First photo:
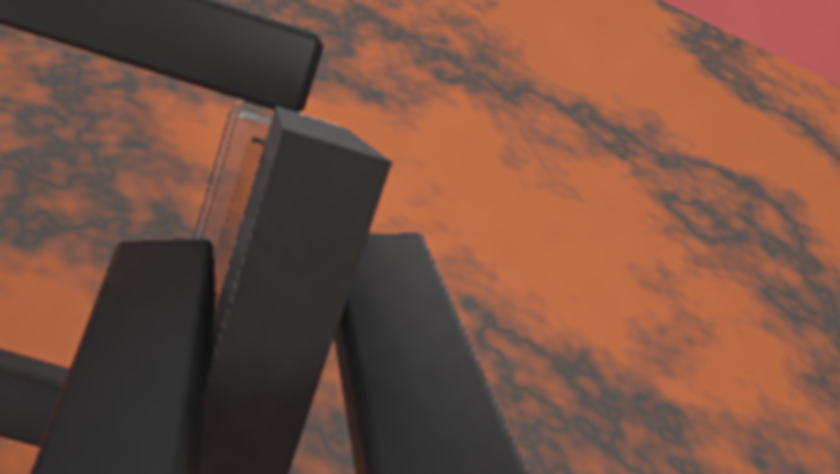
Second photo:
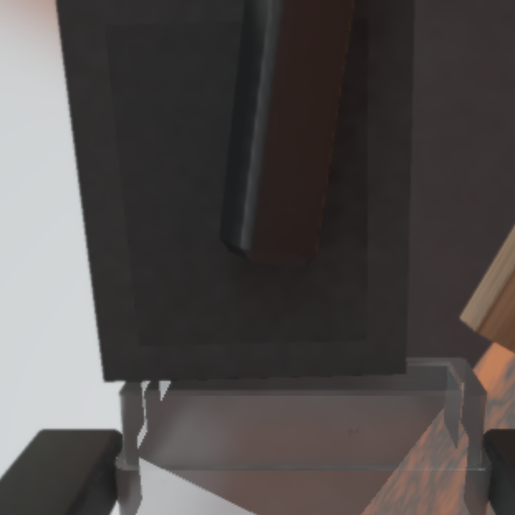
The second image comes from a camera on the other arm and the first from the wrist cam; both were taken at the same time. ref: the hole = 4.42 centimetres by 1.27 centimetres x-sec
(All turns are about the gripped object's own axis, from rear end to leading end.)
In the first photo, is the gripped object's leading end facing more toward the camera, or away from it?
Away
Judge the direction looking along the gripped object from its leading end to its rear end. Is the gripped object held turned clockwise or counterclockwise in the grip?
Counterclockwise
